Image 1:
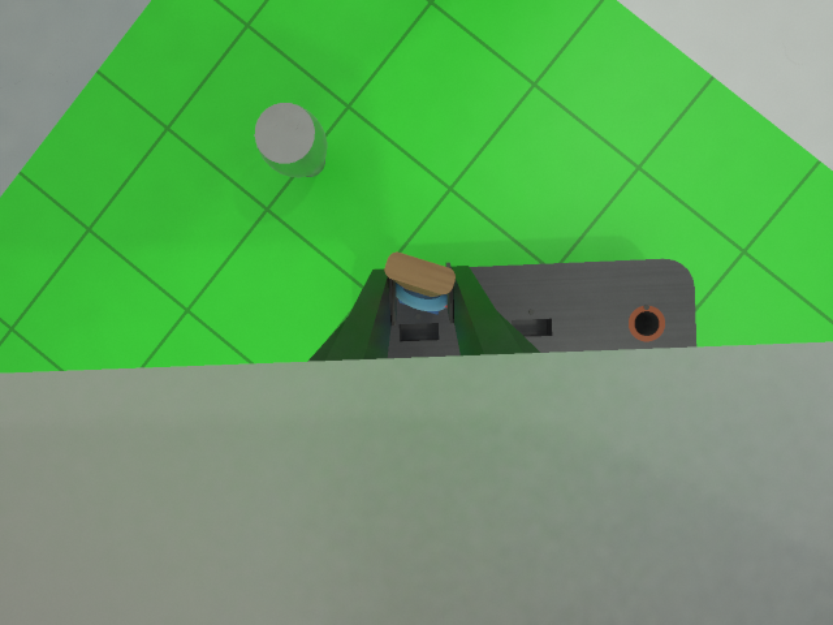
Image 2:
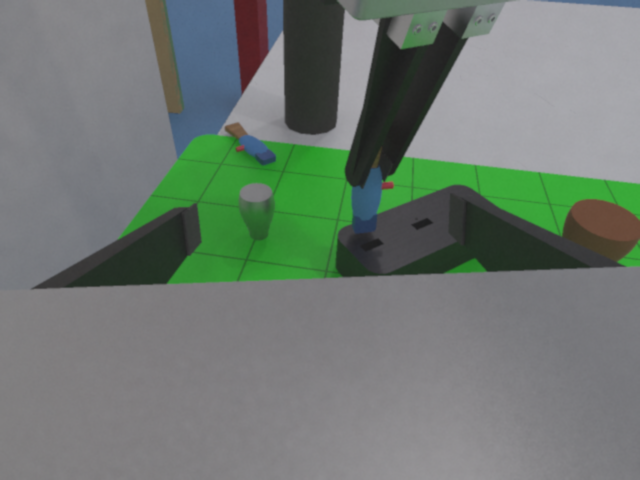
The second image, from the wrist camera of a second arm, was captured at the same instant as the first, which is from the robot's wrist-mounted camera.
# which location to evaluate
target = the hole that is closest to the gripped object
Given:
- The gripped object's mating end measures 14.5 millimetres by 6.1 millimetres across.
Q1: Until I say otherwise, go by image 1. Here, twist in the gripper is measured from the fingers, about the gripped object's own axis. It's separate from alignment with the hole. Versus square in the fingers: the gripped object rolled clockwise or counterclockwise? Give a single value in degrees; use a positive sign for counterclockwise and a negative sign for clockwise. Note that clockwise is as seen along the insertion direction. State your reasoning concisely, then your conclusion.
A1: Across its tip, its midline runs from (405, 296) to (437, 306)
Square in the fingers, that would run from (404, 302) to (438, 300)
So it's rolled about 20° clockwise
So: -20

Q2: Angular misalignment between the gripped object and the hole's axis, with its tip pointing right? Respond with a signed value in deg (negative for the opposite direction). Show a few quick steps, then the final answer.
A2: Tip at (421, 301)
50 mm back along its center line: (420, 284)
If it were straight, that would be at (416, 300)
The difference has a component of 4.5 px right
At about 3.59 px/mm, that's 4.5 / 3.59 = 1.3 mm
Its back end leans asin(1.3 / 50) = 1° that way, so its tip points left
So: -1

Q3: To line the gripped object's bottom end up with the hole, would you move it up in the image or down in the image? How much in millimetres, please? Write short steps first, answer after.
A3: Tip at (421, 301), hole at (419, 332)
Gap along the axis ≈ 3.0 mm
Pushed straight in, it lands at (421, 301)
Its miss has a component of 30.8 px up in the image
Scale that way ≈ 2.65 px/mm
Offset = 30.8 / 2.65 = 11.6 mm
So: 11.6 mm down

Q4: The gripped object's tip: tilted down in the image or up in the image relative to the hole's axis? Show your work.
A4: Tip at (421, 301)
50 mm back along its center line: (420, 284)
If it were straight, that would be at (416, 300)
The difference has a component of 15.7 px up in the image
At about 3.6 px/mm, that's 15.7 / 3.6 = 4.4 mm
Its back end leans asin(4.4 / 50) = 5° that way, so its tip points down in the image
So: Down

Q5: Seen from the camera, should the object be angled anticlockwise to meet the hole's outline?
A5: Yes

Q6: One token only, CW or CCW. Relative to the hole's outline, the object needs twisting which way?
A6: CCW
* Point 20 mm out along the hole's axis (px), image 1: (417, 335)
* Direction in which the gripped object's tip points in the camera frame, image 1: [0.01, 0.07, 1.00]
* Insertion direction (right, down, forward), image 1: [0.04, -0.02, 1.00]
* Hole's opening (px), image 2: (371, 244)
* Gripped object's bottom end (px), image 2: (363, 230)
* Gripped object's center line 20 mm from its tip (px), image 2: (365, 204)
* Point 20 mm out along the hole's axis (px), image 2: (375, 220)
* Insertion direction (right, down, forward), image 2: [-0.03, 0.74, 0.67]
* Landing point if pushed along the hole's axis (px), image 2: (363, 233)

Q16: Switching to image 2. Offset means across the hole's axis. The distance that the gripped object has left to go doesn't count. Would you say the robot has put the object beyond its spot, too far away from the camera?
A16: Yes
